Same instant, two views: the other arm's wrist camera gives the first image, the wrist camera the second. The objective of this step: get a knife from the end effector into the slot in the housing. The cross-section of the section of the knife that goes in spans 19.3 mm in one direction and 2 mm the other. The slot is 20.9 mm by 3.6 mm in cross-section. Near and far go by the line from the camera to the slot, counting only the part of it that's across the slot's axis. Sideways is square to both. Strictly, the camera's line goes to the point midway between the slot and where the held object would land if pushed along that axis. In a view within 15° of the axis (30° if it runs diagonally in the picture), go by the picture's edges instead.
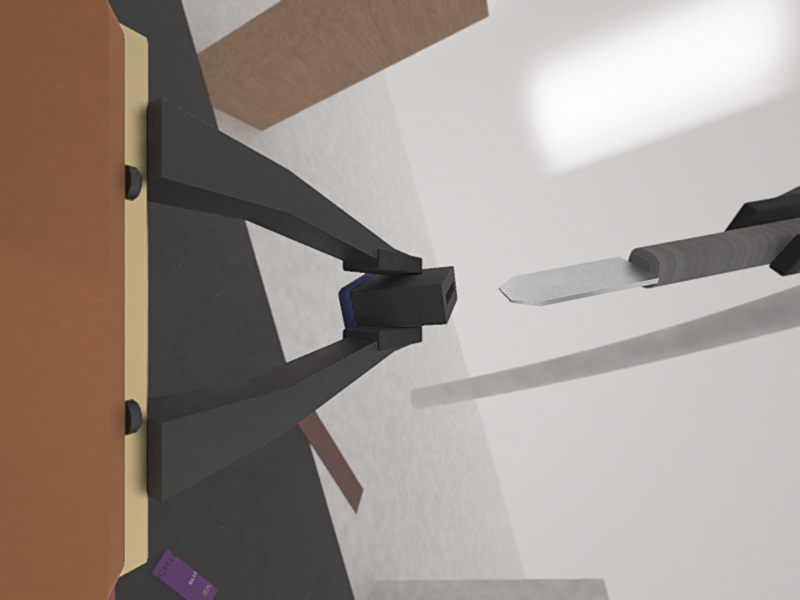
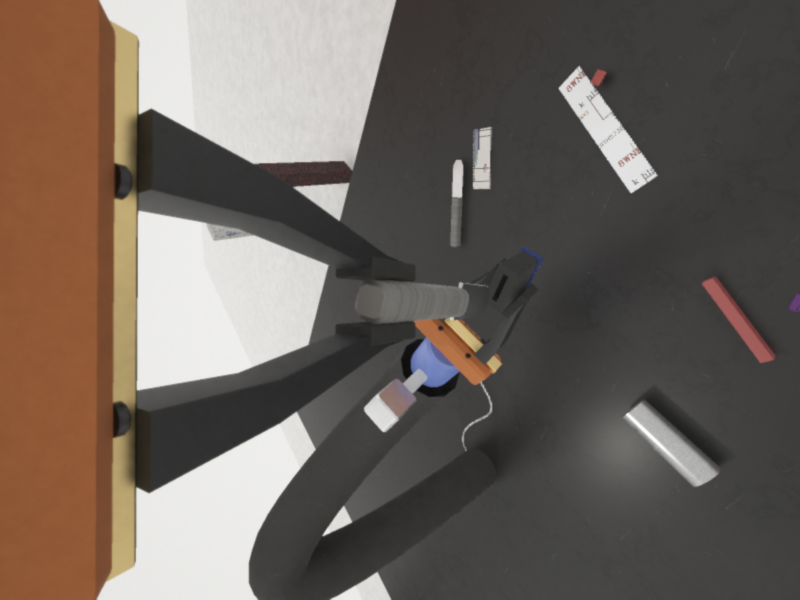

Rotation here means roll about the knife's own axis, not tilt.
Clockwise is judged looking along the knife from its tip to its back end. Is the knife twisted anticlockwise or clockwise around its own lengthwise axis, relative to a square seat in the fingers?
anticlockwise
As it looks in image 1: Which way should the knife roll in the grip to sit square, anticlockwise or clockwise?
clockwise
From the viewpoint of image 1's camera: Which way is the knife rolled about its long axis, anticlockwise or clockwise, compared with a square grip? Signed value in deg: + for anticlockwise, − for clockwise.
+16
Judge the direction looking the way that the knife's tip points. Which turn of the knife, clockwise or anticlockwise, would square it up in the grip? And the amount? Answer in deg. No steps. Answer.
anticlockwise, 16°
